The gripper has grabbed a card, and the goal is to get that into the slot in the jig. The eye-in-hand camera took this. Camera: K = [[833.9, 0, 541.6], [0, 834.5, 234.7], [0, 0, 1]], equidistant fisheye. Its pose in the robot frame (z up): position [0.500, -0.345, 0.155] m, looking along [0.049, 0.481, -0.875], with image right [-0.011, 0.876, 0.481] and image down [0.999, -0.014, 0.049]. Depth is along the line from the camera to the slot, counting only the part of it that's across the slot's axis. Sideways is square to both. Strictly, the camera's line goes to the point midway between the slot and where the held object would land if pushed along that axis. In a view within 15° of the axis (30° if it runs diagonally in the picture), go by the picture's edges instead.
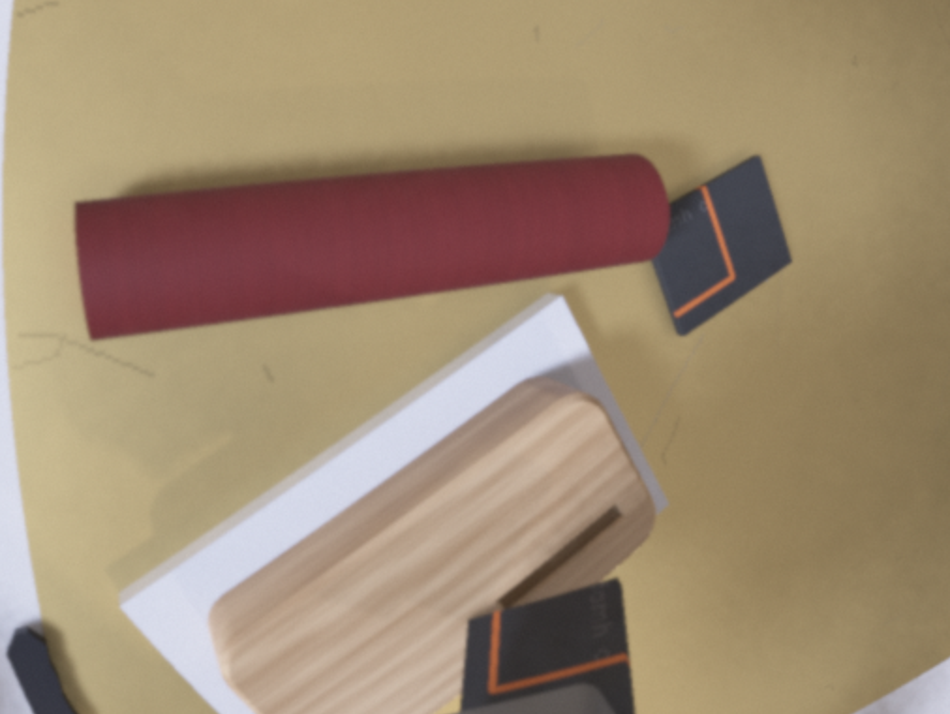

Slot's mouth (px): (563, 558)
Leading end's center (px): (543, 602)
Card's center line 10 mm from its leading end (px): (543, 653)
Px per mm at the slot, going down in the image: 6.3
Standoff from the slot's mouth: 6.7 mm
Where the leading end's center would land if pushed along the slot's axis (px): (522, 585)
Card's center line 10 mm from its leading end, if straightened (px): (578, 631)
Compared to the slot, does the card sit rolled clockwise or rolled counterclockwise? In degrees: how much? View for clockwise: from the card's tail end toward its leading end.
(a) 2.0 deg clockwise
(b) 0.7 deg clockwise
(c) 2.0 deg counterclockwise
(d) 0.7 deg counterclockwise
a
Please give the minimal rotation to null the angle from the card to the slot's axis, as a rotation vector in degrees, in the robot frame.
[-28, -20, 0]
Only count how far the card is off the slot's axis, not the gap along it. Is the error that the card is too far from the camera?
No
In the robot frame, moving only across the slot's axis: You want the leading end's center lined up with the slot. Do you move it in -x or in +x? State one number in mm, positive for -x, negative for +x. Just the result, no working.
3.2
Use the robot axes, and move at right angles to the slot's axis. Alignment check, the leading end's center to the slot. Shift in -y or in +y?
+y
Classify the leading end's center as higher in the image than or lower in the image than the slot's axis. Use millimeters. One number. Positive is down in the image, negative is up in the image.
7.3
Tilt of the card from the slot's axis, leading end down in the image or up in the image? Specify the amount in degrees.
33.2 deg up
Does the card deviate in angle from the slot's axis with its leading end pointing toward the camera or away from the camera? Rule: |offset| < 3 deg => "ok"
Away
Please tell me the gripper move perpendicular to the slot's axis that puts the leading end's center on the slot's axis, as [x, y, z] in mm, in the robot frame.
[-3.2, 7.2, 0.0]
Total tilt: 33.7 deg
